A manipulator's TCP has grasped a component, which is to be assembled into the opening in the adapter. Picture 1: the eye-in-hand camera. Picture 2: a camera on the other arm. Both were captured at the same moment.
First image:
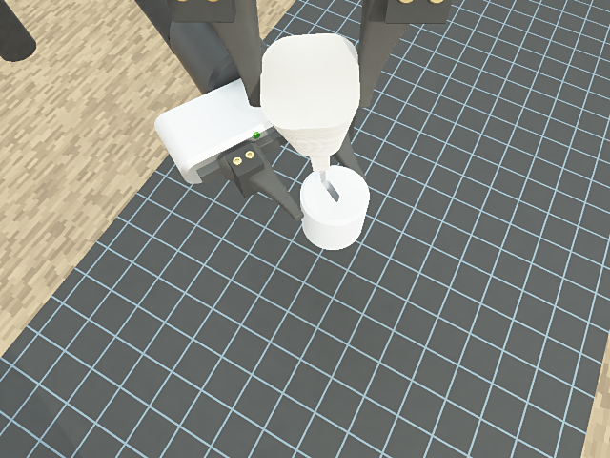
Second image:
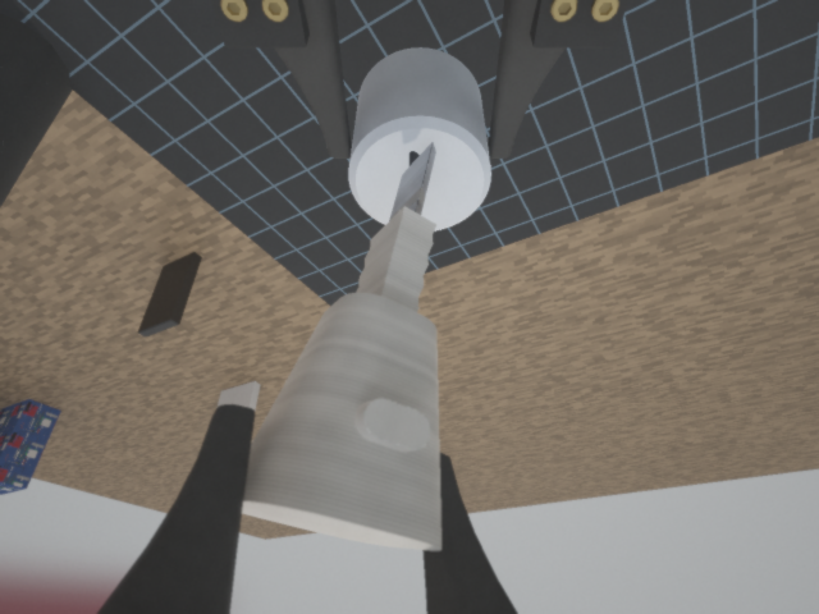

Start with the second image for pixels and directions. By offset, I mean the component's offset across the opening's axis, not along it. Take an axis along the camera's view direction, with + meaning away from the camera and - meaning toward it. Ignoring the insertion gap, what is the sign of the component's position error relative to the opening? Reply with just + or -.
-

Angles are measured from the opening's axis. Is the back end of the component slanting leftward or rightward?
It slants leftward.

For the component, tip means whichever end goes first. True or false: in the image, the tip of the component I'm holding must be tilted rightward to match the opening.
False

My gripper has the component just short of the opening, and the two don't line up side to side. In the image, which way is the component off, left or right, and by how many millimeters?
Right, 1.0 mm

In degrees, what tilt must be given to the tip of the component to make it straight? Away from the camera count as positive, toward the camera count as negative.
+8°

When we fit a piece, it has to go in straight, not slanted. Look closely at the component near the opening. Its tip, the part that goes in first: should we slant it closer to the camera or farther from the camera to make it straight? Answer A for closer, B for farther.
B

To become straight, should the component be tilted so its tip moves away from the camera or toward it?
It should be tilted so its tip moves away from the camera.

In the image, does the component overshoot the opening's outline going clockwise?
Yes.
